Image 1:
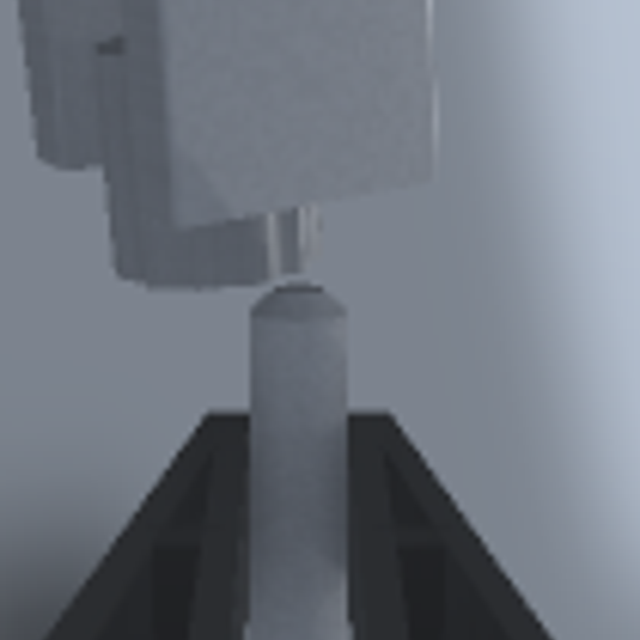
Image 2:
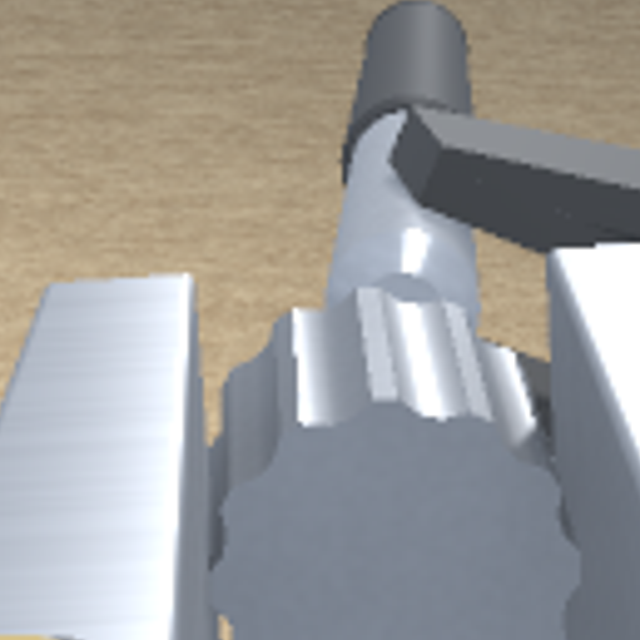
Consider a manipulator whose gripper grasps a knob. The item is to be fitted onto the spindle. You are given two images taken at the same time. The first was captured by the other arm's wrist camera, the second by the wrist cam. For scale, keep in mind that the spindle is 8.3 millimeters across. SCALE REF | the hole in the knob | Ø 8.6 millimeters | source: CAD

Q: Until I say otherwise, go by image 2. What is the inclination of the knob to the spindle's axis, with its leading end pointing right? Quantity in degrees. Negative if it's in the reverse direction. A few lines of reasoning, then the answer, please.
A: Leading end at (376, 447)
10 mm back along its center line: (385, 514)
If it were straight, that would be at (372, 494)
The difference has a component of 13.8 px right
At about 20.52 px/mm, that's 13.8 / 20.52 = 0.7 mm
Its tail end leans asin(0.7 / 10) = 4° that way, so its leading end points left
Answer: -4

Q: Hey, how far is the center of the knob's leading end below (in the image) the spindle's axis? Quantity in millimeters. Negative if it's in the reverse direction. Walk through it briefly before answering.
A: Leading end at (376, 447), spindle at (401, 313)
Gap along the axis ≈ 2.6 mm
Pushed straight on, it lands at (376, 435)
Its miss has a component of 122.9 px down in the image
Scale that way ≈ 18.52 px/mm
Offset = 122.9 / 18.52 = 6.6 mm
Answer: 6.6

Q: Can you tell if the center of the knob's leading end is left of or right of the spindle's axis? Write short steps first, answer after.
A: Leading end at (376, 447), spindle at (401, 313)
Gap along the axis ≈ 2.6 mm
Pushed straight on, it lands at (376, 435)
Its miss has a component of 22.8 px left
Scale that way ≈ 18.98 px/mm
Offset = 22.8 / 18.98 = 1.2 mm
Answer: Left

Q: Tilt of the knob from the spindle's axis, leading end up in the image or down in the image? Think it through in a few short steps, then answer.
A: Leading end at (376, 447)
10 mm back along its center line: (385, 514)
If it were straight, that would be at (372, 494)
The difference has a component of 20.0 px down in the image
At about 19.86 px/mm, that's 20.0 / 19.86 = 1.0 mm
Its tail end leans asin(1.0 / 10) = 6° that way, so its leading end points up in the image
Answer: Up
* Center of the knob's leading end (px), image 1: (218, 260)
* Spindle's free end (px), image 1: (298, 289)
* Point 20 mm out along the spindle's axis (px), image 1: (298, 47)
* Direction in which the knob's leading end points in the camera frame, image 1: [0.07, 0.95, 0.30]
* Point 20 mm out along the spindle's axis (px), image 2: (397, 394)
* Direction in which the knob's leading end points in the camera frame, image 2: [0.03, -0.28, 0.96]
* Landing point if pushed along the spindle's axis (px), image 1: (219, 292)

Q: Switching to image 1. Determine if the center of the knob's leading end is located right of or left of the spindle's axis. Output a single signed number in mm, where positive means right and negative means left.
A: -6.6

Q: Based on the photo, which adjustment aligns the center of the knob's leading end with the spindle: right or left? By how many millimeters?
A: 6.6 mm right
